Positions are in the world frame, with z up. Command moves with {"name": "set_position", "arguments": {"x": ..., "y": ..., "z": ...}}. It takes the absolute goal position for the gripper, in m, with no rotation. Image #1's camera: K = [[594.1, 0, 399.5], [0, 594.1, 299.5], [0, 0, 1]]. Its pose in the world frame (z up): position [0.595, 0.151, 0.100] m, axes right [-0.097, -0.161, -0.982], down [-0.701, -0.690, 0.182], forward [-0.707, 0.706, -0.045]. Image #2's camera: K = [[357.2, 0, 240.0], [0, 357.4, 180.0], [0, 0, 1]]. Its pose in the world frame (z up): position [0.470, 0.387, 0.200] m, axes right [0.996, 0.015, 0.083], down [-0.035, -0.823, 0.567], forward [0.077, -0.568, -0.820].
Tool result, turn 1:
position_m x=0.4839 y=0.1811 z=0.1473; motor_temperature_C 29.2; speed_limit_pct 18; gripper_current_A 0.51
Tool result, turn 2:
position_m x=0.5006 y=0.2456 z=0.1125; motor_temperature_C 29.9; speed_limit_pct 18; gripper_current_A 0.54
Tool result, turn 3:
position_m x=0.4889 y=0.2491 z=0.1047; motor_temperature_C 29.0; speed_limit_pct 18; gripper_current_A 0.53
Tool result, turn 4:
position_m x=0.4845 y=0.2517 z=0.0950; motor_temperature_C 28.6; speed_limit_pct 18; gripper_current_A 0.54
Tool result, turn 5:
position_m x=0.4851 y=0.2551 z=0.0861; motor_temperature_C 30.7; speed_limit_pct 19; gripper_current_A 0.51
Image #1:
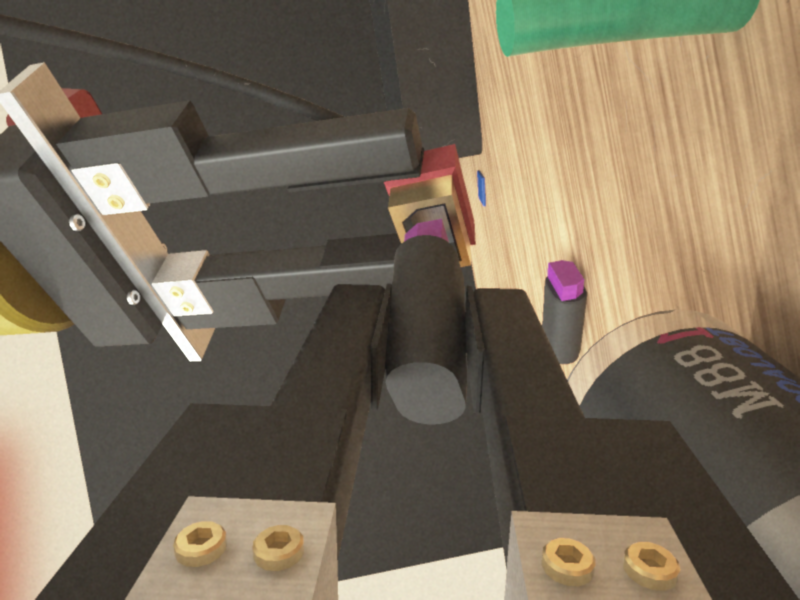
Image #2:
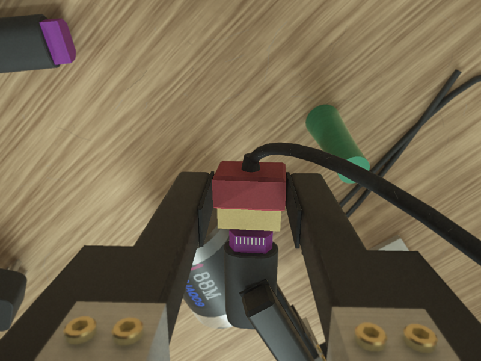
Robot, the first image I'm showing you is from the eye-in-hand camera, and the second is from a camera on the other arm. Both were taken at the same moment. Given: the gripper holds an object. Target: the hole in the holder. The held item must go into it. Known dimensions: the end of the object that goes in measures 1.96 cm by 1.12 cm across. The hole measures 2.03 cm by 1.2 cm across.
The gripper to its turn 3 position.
{"name": "set_position", "arguments": {"x": 0.4889, "y": 0.2491, "z": 0.1047}}
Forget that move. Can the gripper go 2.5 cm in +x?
{"name": "set_position", "arguments": {"x": 0.5101, "y": 0.2551, "z": 0.0861}}
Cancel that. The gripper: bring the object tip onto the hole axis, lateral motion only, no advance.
{"name": "set_position", "arguments": {"x": 0.4848, "y": 0.2551, "z": 0.0860}}
